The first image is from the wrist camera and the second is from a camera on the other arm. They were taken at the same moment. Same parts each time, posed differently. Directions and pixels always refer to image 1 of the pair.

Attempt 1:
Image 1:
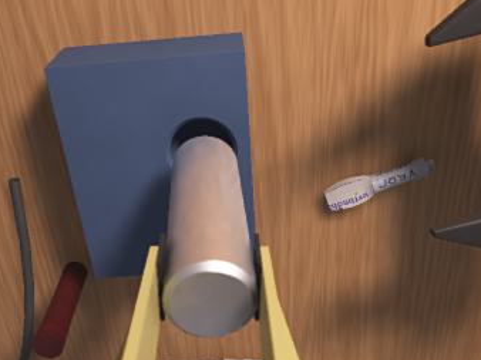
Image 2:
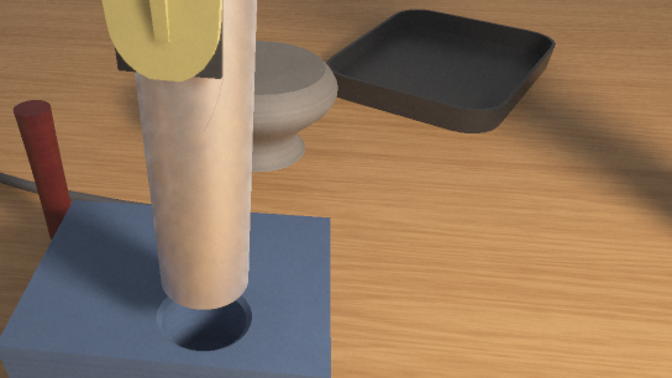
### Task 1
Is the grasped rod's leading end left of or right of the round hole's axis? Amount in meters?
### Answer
Right, 0.0018 m
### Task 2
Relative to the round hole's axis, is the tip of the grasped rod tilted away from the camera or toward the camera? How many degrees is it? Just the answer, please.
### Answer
0°
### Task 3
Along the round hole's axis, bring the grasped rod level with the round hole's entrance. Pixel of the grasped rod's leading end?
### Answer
[205, 149]
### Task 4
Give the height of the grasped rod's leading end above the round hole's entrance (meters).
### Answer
0.0183 m

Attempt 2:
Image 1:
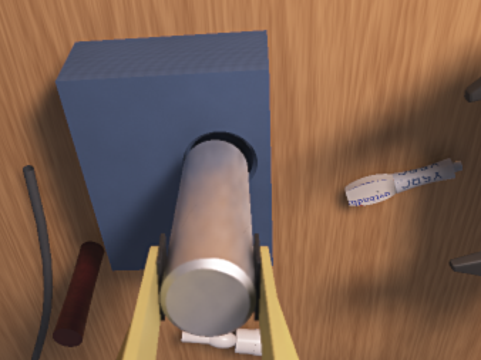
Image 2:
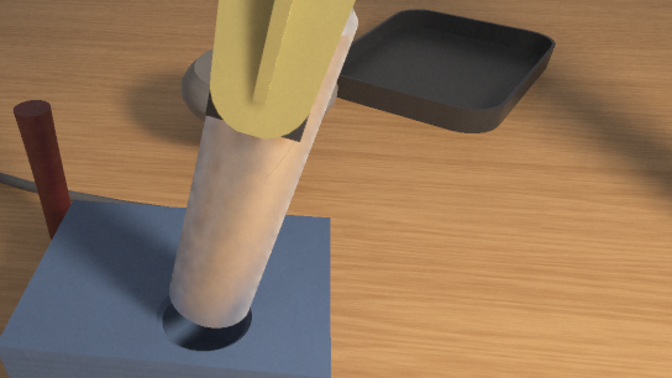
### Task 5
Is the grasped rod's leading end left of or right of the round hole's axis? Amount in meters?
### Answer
Left, 0.0020 m
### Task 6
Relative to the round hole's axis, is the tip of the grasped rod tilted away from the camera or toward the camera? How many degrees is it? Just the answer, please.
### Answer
Away, 13°
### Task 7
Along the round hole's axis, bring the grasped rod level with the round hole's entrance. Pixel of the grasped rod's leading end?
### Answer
[216, 160]
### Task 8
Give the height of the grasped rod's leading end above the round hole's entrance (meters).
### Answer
0.0067 m

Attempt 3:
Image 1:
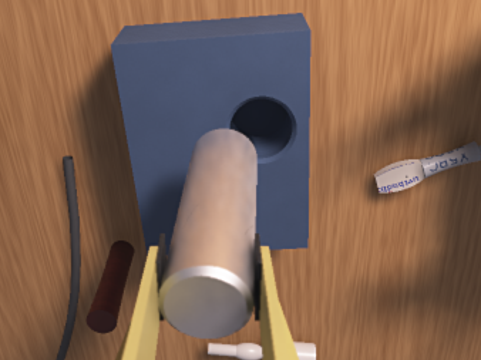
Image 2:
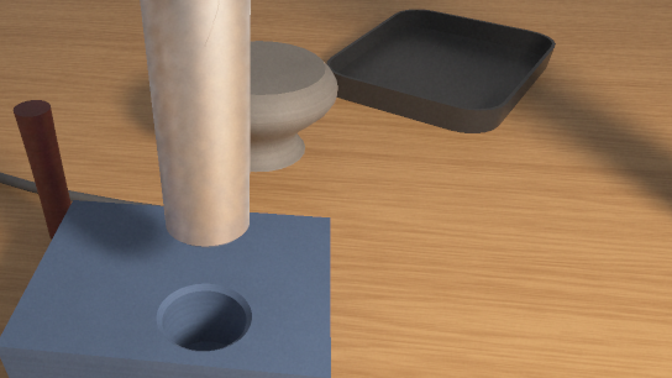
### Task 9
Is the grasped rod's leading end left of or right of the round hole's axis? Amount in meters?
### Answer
Left, 0.0177 m
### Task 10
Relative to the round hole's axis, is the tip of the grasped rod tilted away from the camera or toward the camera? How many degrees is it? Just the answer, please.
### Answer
Toward, 2°
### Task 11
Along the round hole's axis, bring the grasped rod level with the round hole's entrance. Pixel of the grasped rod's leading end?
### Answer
[225, 134]
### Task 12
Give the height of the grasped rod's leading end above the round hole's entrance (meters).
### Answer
0.0271 m
